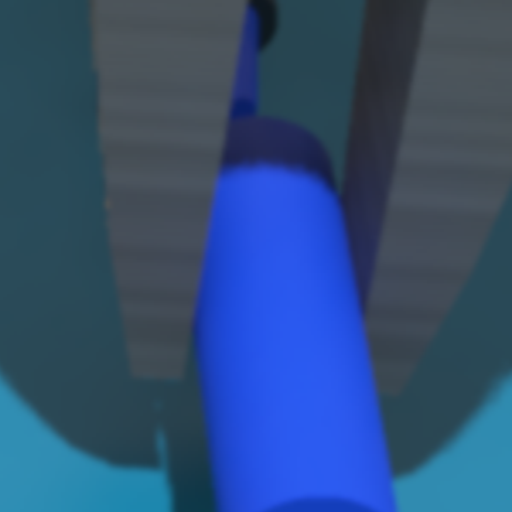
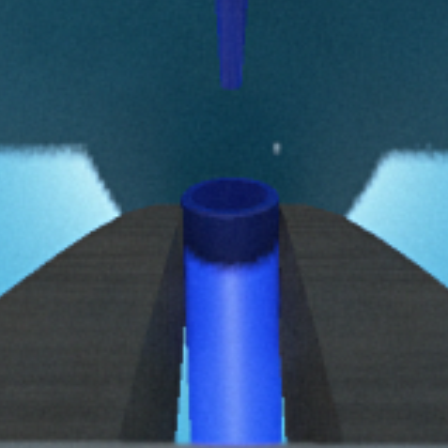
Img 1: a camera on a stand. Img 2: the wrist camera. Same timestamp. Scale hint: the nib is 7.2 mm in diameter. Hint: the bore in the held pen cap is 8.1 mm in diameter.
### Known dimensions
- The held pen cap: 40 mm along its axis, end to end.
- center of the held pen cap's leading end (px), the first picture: (253, 179)
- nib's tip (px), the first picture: (241, 110)
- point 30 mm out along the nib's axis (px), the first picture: (268, 377)
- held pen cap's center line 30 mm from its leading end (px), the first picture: (299, 463)
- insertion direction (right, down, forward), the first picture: [0.10, -0.59, 0.80]
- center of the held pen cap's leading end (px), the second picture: (229, 194)
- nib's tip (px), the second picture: (231, 86)
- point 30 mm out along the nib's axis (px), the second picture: (229, 342)
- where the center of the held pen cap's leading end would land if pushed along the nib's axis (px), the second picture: (230, 92)
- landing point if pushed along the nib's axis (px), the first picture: (243, 84)
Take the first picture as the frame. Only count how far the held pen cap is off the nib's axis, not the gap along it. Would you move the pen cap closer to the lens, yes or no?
No
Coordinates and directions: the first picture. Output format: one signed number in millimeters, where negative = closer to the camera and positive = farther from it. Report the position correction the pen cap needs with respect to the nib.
2.1
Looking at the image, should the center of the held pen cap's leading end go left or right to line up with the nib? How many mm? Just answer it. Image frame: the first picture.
left, 0.4 mm
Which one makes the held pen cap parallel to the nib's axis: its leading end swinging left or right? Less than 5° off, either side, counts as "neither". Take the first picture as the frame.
neither
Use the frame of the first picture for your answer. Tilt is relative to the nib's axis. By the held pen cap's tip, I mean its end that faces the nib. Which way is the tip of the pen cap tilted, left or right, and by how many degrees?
Left, 2 degrees
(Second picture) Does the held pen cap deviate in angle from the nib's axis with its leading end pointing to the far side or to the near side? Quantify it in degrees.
0°
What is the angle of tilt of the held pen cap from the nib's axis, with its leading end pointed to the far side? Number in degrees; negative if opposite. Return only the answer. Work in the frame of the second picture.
0
